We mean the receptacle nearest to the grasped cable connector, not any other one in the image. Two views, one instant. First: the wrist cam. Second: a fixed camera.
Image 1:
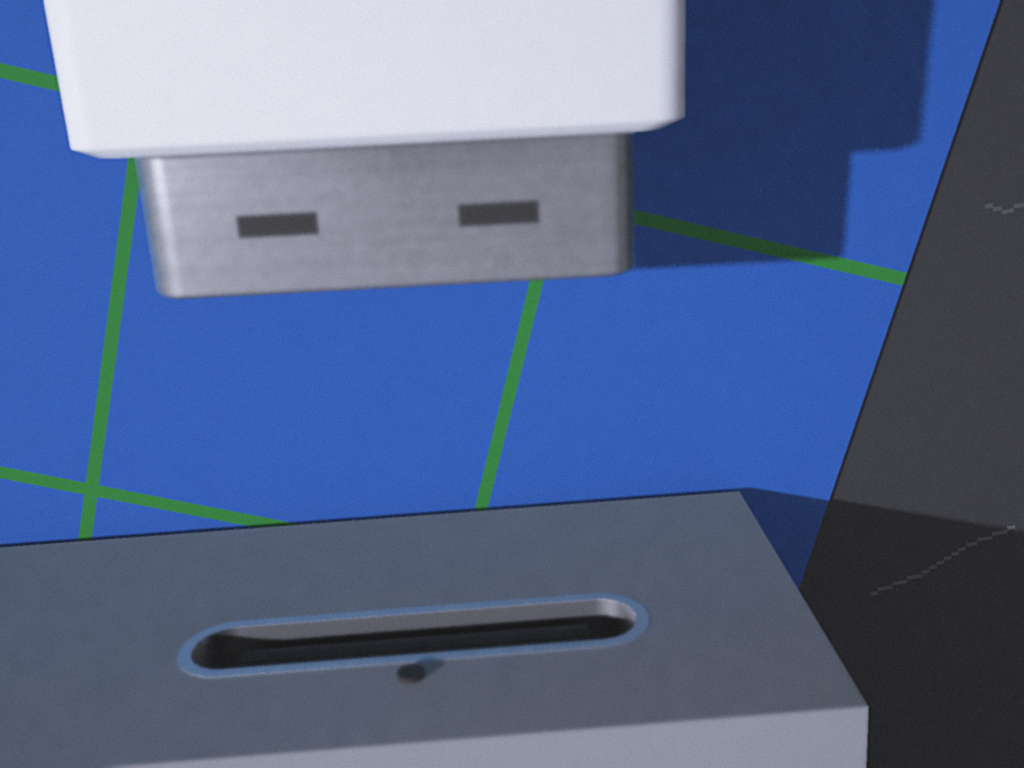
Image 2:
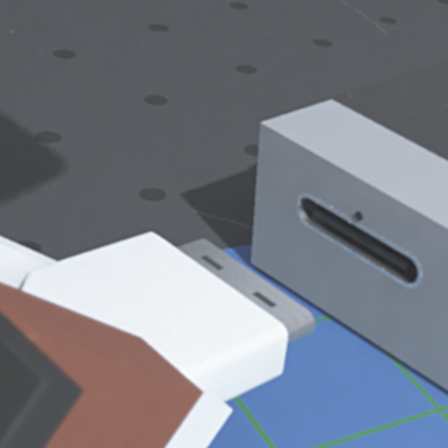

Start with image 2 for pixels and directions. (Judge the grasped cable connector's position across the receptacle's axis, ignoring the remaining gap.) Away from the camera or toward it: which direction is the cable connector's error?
Away from the camera.

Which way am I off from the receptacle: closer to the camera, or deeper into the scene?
Deeper into the scene.

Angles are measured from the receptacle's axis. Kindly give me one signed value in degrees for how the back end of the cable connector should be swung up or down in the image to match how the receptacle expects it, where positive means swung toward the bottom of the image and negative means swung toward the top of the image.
+2°

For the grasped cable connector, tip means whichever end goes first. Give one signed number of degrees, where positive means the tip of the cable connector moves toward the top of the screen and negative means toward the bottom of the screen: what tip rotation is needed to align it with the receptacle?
2

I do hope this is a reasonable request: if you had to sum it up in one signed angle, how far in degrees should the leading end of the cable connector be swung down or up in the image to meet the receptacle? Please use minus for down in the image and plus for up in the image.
+2°
